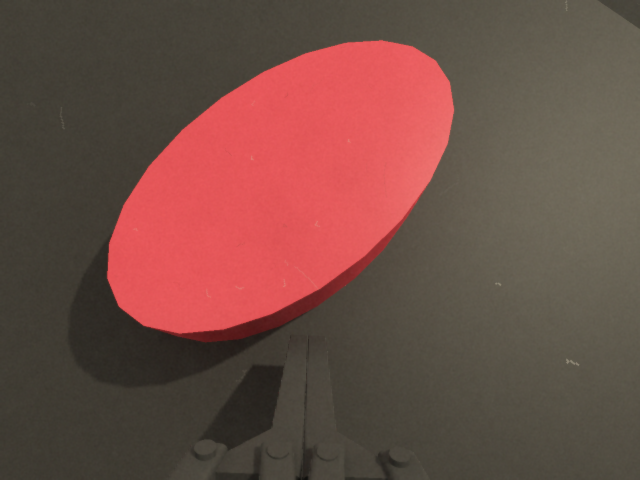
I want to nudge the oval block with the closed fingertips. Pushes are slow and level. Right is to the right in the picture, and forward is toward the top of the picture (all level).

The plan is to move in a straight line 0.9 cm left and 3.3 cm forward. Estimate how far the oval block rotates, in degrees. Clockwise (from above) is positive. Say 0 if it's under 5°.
10
